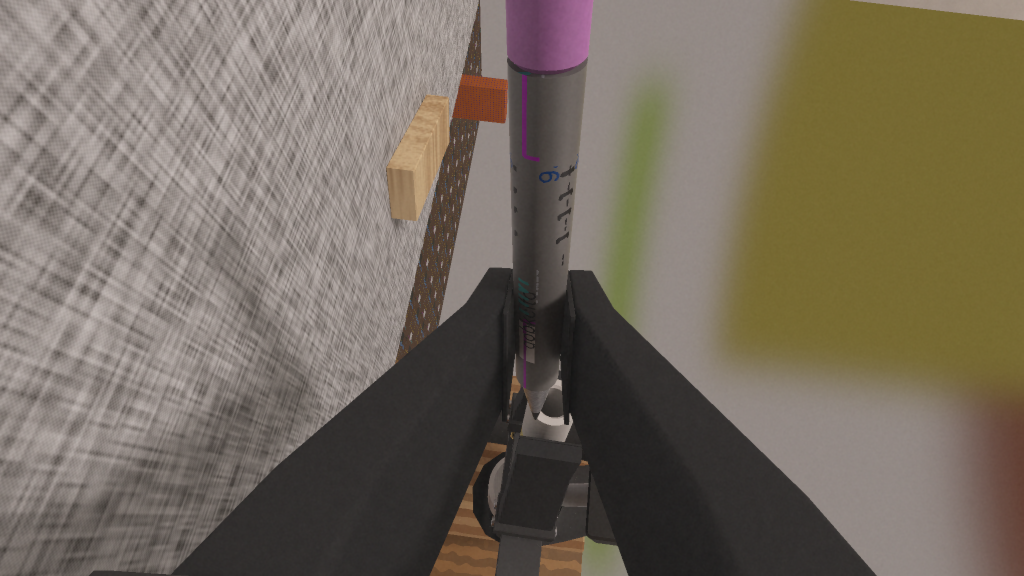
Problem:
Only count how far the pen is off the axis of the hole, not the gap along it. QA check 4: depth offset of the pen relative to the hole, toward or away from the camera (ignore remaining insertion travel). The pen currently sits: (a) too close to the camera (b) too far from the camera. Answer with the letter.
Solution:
a
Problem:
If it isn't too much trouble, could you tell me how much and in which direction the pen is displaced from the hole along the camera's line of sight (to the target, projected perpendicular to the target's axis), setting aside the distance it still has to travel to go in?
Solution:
20 mm toward the camera
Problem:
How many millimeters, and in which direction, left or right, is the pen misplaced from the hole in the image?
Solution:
4 mm, left
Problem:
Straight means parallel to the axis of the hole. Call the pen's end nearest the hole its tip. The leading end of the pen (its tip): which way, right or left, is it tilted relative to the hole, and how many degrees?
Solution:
Right, 6°
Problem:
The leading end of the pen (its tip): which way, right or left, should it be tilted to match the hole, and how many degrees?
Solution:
Left, 6°
